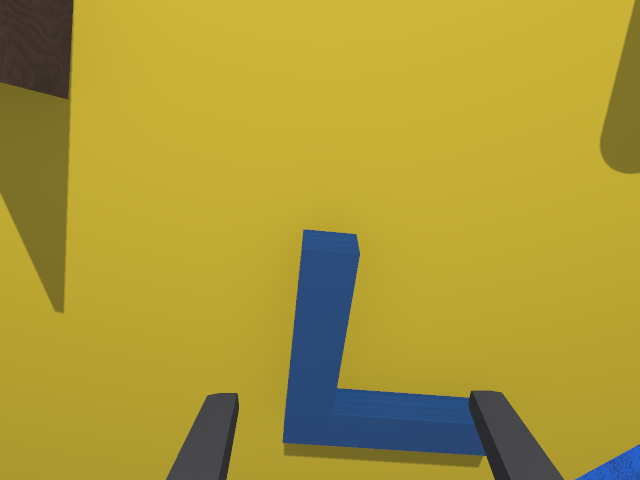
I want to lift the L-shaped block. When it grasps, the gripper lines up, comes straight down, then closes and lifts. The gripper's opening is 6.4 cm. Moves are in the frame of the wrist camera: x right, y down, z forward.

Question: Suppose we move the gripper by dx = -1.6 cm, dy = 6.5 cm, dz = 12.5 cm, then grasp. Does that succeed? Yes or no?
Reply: No

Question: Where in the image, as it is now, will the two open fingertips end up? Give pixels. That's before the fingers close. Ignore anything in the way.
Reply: (251, 434) and (365, 433)

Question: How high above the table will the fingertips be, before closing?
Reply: 1.1 cm
